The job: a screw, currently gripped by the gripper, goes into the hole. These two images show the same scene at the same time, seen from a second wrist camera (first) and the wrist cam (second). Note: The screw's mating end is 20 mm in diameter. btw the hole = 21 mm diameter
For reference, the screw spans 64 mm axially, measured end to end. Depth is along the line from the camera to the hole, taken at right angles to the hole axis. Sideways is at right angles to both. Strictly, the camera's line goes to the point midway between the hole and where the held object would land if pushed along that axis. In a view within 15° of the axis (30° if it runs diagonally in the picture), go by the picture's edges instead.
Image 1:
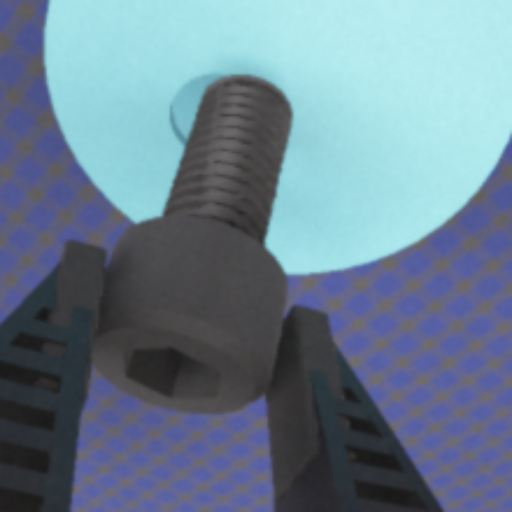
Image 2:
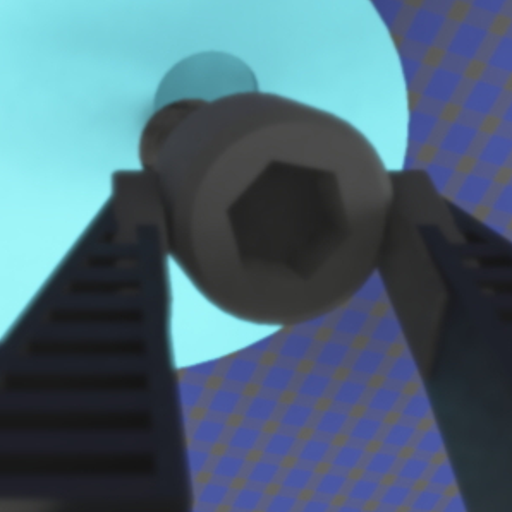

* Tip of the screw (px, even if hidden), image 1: (247, 108)
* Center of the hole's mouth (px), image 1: (217, 117)
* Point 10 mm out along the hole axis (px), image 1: (212, 137)
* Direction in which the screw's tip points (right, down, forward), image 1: [0.24, -0.83, 0.51]
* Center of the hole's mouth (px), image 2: (206, 101)
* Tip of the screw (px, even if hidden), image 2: (186, 148)
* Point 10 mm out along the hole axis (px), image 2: (218, 124)
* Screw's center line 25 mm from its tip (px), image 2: (218, 171)
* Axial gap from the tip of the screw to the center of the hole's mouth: 5.4 mm
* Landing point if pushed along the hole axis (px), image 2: (181, 135)
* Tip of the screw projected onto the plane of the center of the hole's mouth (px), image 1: (249, 98)
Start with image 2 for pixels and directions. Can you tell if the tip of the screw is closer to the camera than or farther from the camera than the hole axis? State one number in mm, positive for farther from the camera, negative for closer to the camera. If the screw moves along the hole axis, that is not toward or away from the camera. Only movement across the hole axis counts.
4.3
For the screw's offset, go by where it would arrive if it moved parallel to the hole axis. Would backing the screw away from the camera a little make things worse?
Yes
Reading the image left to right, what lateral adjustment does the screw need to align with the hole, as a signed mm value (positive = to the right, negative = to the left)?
+7.4 mm
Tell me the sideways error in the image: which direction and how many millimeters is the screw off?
Left, 7.4 mm
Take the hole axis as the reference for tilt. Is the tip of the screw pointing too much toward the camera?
No
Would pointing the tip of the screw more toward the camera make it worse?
No
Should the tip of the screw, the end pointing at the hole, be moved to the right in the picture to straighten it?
Yes
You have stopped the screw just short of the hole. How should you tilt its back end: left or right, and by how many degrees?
Left, 8°
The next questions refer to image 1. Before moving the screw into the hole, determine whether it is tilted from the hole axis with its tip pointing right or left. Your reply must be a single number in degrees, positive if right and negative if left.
4
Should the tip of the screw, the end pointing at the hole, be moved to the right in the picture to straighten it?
No
